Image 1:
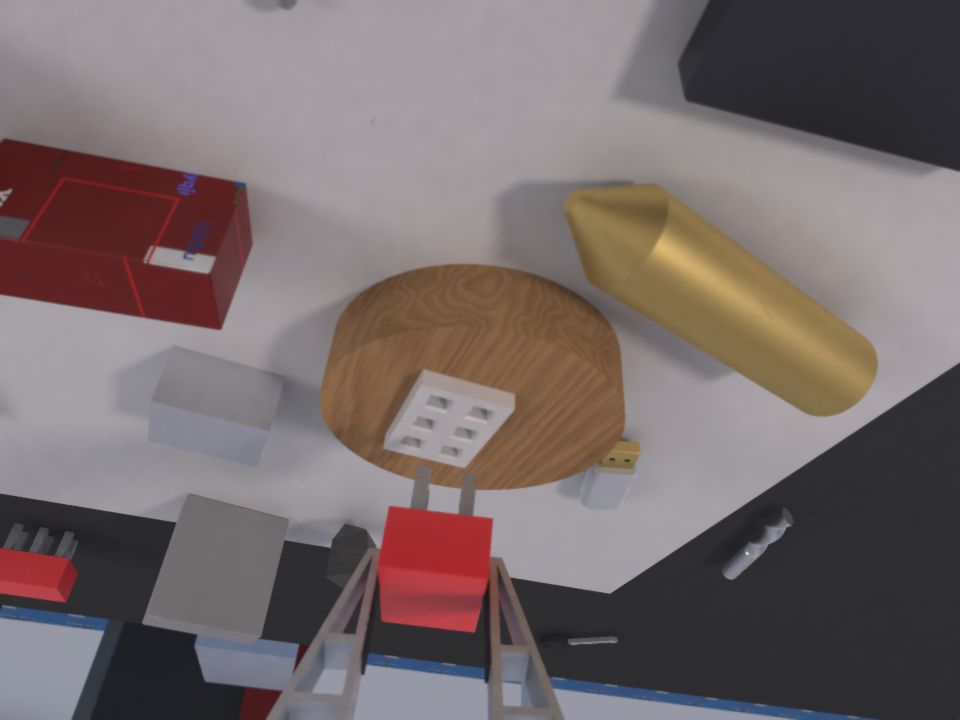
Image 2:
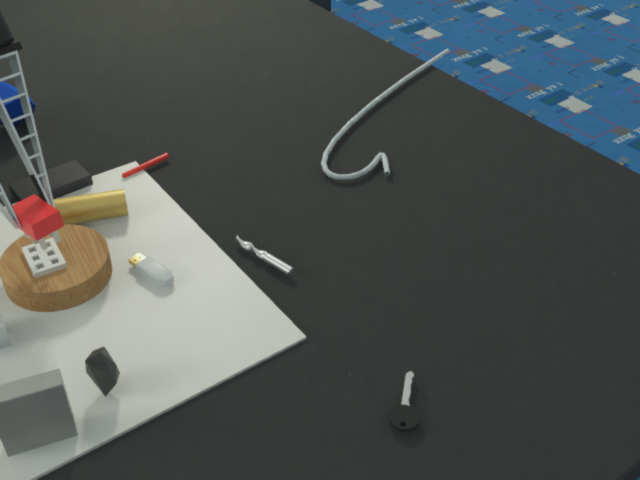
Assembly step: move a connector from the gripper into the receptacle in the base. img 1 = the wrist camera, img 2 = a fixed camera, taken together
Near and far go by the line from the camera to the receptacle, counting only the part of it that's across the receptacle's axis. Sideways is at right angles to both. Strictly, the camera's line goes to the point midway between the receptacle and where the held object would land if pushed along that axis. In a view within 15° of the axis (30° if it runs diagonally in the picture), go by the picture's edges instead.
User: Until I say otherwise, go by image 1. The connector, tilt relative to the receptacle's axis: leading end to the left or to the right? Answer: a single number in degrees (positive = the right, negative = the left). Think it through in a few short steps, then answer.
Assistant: Leading end at (444, 494)
20 mm back along its center line: (435, 565)
If it were straight, that would be at (437, 566)
The difference has a component of 2.4 px to the left
At about 3.94 px/mm, that's 2.4 / 3.94 = 0.6 mm
Its tail end leans asin(0.6 / 20) = 2° that way, so its leading end points to the right
=> 2

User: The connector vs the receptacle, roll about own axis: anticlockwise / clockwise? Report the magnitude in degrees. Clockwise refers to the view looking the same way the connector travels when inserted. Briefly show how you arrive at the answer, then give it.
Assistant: Across its leading end, its midline runs from (416, 491) to (473, 498)
Matched to the receptacle, that would run from (417, 487) to (471, 501)
So it's rolled about 17° anticlockwise
=> Anticlockwise, 17 degrees

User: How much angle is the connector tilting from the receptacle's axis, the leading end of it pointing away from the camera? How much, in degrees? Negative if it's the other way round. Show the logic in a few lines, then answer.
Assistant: Leading end at (444, 494)
20 mm back along its center line: (435, 565)
If it were straight, that would be at (437, 566)
The difference has a component of 1.5 px nearer to the camera
At about 1.36 px/mm, that's 1.5 / 1.36 = 1.1 mm
Its tail end leans asin(1.1 / 20) = 3° that way, so its leading end points further from the camera
=> 3

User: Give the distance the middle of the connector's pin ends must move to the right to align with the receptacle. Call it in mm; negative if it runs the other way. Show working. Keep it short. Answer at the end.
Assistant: Leading end at (444, 494), receptacle at (445, 430)
Gap along the axis ≈ 17.9 mm
Pushed straight in, it lands at (450, 437)
Its miss has a component of 6.2 px to the right
Scale that way ≈ 3.51 px/mm
Offset = 6.2 / 3.51 = 1.8 mm
=> -1.8

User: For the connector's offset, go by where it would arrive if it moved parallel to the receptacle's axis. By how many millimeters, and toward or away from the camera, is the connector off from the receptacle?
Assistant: 3.7 mm away from the camera.

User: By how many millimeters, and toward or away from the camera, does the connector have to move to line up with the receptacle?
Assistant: 3.7 mm toward the camera.
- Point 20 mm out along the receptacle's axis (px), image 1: (438, 495)
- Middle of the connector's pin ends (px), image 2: (43, 239)
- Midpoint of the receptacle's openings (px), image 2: (43, 255)
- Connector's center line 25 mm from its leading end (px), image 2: (34, 214)
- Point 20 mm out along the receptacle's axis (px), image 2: (38, 236)
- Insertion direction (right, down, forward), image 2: [-0.01, 0.78, 0.62]
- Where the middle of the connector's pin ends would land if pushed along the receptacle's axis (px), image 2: (47, 256)
